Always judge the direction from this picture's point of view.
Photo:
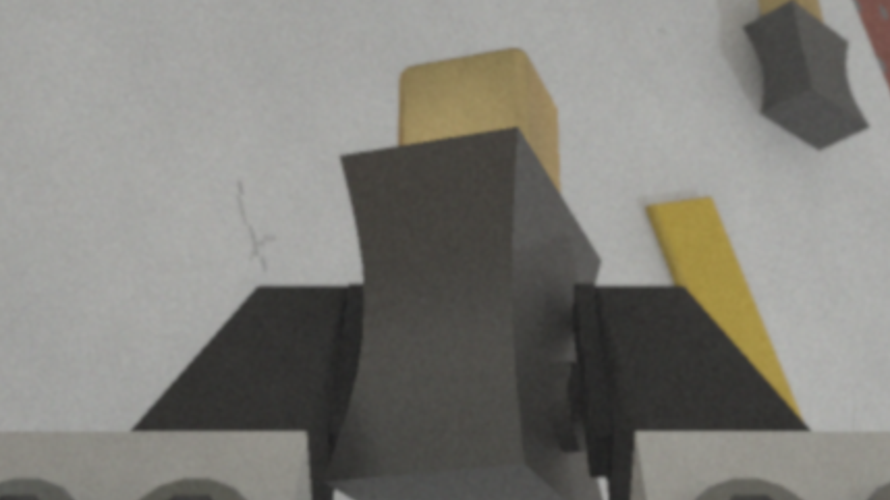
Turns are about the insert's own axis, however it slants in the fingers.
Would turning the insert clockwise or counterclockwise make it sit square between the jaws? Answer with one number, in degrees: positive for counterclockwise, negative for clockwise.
-19
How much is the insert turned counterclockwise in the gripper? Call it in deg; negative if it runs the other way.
19
